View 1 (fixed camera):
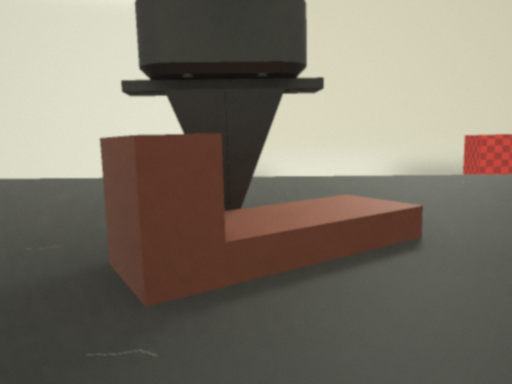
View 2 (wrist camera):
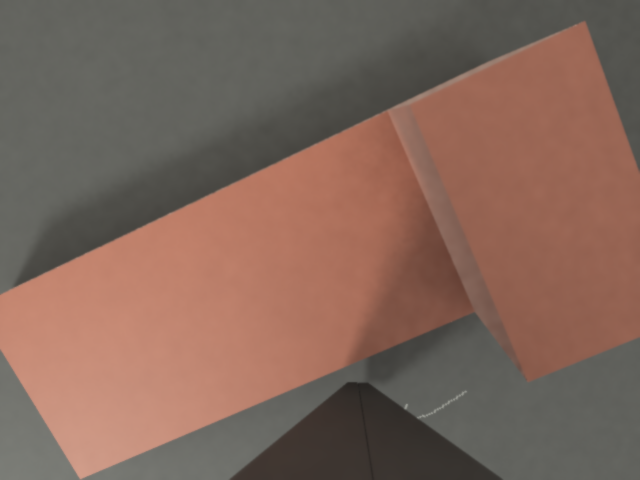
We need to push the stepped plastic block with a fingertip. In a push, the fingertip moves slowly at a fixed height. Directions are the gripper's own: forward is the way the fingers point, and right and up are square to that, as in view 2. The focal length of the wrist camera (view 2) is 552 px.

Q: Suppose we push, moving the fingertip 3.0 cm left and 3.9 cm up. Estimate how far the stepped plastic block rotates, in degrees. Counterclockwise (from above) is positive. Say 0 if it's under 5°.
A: -36

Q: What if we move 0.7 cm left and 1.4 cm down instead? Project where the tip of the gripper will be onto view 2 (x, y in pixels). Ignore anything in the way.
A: (330, 445)

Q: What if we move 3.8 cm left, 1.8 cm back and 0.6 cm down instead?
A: (202, 453)

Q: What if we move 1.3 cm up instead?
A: (359, 352)
